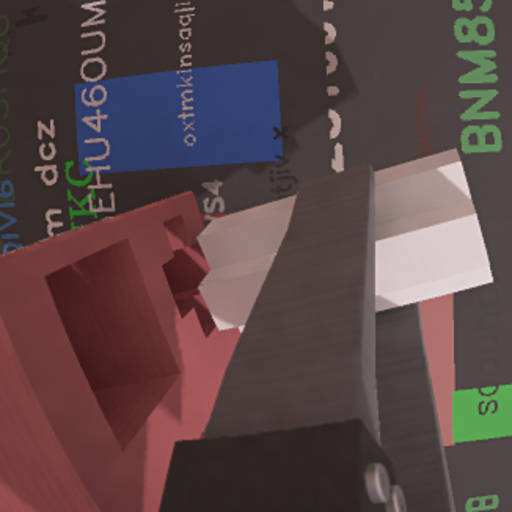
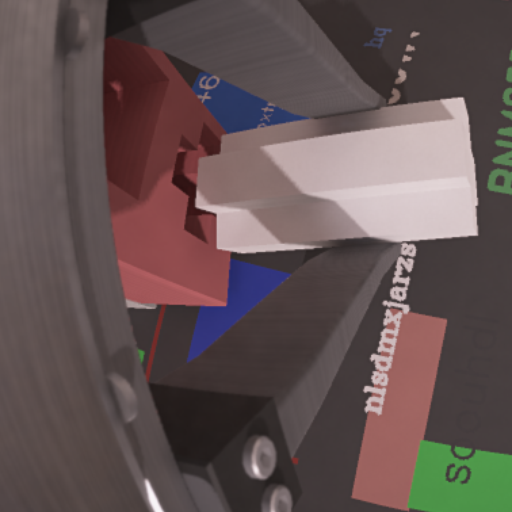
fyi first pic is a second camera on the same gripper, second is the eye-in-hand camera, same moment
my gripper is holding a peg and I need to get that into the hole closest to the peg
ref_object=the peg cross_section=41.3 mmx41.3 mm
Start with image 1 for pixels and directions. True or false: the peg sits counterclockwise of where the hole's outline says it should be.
True.

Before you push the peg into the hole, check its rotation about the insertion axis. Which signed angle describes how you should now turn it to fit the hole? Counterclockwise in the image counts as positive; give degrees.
-9.7°

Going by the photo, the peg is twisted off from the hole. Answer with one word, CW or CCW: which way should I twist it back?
CW

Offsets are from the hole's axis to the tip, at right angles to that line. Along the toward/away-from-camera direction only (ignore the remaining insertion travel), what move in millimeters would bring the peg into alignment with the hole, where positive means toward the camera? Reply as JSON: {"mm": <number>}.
{"mm": 1.8}

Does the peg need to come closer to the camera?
Yes.

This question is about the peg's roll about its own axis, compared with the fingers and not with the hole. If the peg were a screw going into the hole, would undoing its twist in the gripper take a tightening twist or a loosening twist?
It would take a loosening twist of 16.1 degrees.

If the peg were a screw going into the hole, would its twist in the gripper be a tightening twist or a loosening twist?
It would be a tightening twist of 16.1 degrees.

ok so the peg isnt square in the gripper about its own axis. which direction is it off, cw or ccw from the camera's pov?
cw

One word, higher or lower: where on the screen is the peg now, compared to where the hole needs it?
lower

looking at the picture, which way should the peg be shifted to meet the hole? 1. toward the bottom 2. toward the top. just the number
2

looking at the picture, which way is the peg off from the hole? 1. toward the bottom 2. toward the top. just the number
1

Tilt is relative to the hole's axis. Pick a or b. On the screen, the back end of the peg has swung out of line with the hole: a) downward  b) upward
a

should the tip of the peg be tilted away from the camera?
no

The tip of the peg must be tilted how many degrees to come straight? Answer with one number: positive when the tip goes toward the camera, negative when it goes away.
+8.1°
